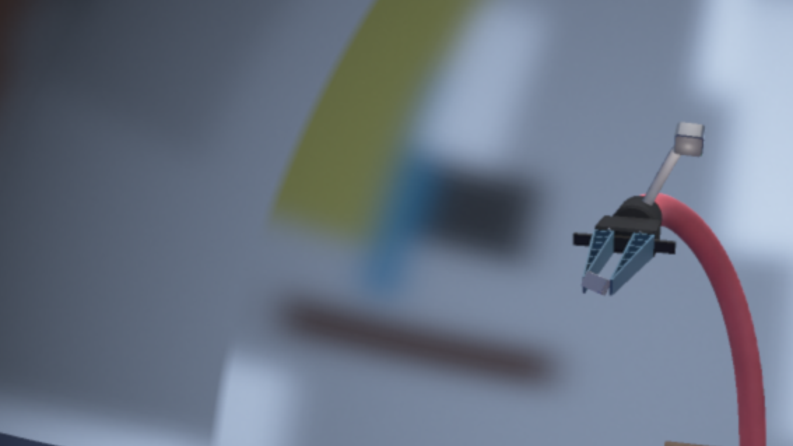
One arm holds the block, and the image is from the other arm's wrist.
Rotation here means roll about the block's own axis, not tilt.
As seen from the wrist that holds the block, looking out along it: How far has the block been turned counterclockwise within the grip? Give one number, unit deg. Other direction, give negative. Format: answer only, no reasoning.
+18
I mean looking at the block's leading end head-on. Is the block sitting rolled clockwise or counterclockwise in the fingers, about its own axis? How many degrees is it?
clockwise, 18°
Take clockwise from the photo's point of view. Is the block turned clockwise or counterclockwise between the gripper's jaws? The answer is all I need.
clockwise
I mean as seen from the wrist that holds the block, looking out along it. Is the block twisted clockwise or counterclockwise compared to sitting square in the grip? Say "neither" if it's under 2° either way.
counterclockwise
